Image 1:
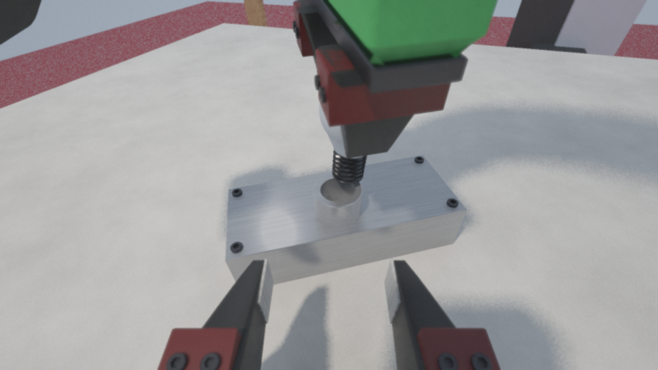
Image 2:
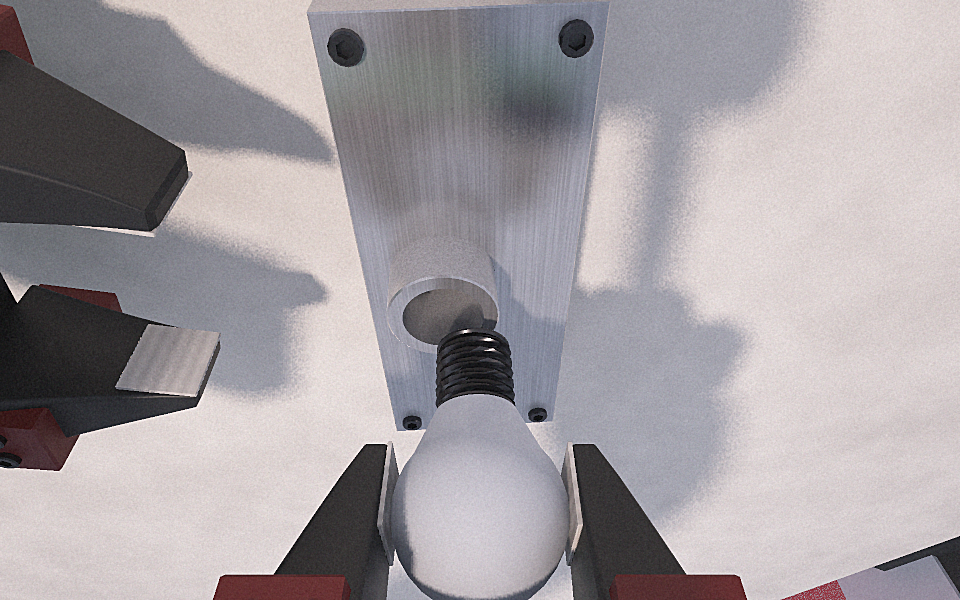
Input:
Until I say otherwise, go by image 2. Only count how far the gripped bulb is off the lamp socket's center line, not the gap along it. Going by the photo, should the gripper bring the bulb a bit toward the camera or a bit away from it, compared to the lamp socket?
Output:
A bit toward the camera, 6.7 mm.
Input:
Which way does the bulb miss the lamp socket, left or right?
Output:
right
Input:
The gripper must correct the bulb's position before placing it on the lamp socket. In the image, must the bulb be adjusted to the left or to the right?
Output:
To the left
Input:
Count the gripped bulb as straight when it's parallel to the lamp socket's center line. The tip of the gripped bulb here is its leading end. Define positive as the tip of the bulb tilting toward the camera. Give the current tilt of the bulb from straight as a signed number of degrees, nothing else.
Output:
6
